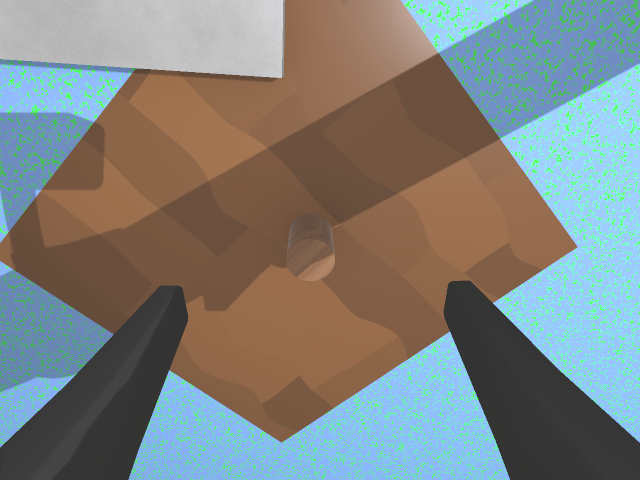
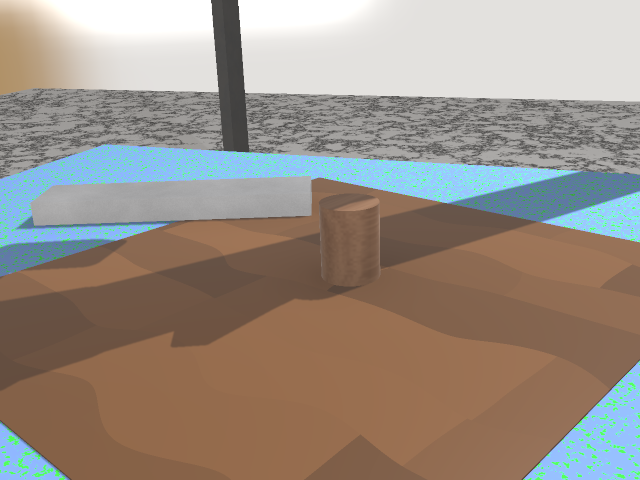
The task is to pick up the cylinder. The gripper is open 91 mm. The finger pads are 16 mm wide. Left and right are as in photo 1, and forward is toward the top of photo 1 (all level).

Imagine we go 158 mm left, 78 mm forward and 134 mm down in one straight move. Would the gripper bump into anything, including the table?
Yes
